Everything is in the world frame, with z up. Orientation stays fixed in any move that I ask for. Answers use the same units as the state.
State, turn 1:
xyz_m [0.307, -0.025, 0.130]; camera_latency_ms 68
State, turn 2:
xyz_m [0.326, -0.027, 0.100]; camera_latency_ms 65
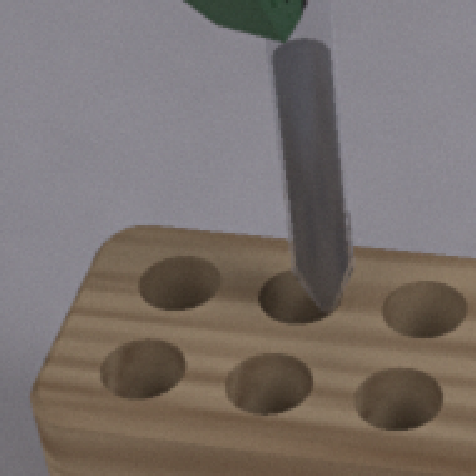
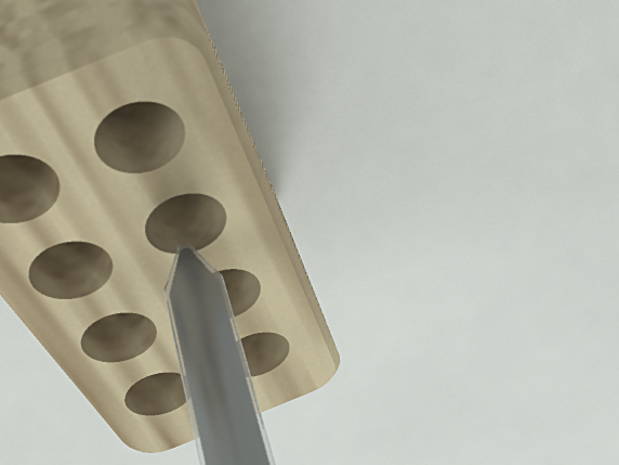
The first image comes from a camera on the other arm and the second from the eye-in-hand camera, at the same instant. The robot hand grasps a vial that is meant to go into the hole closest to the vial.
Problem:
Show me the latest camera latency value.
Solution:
65 ms

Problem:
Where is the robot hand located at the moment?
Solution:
[0.326, -0.027, 0.100]

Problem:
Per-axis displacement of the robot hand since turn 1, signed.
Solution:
[0.019, -0.002, -0.030]
